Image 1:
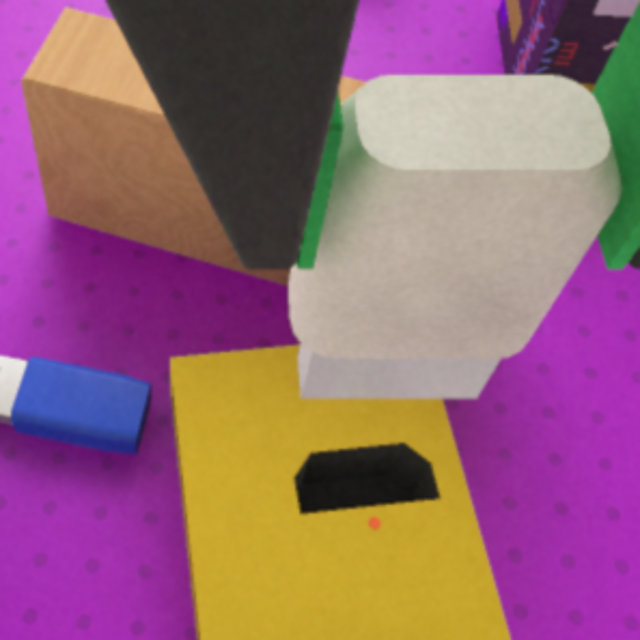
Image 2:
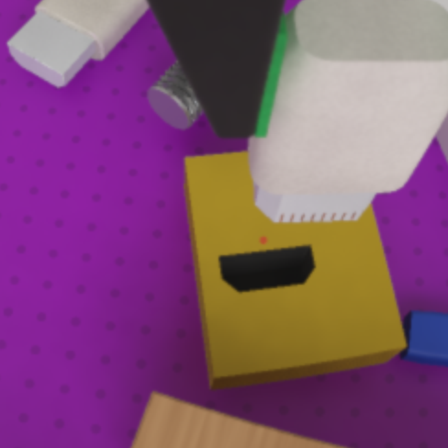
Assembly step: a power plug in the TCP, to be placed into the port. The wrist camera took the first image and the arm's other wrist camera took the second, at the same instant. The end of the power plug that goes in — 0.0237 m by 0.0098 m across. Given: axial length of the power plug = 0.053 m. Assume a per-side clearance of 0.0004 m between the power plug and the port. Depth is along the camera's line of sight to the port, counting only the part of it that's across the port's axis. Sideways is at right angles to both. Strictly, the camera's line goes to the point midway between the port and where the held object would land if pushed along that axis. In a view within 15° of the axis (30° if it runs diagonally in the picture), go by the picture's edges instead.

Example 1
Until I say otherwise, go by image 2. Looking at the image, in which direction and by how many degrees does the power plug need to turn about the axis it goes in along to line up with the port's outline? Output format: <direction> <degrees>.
counterclockwise 6.2

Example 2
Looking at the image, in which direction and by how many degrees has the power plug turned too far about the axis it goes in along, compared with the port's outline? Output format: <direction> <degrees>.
clockwise 6.2

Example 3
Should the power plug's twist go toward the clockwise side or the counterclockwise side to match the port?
counterclockwise

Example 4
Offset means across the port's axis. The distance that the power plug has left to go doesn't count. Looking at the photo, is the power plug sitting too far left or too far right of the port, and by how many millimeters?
Too far right, 3.8 mm

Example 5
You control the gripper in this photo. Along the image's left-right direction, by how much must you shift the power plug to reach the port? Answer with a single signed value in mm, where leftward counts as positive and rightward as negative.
+3.8 mm

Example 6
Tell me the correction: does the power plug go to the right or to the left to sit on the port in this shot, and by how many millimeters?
To the left, 3.8 millimeters
